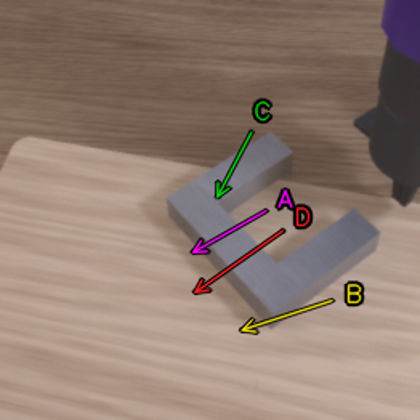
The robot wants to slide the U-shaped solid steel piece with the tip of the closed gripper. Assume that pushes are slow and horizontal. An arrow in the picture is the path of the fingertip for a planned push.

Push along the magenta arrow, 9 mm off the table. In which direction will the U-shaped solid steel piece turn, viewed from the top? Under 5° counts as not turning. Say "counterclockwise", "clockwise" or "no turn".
counterclockwise
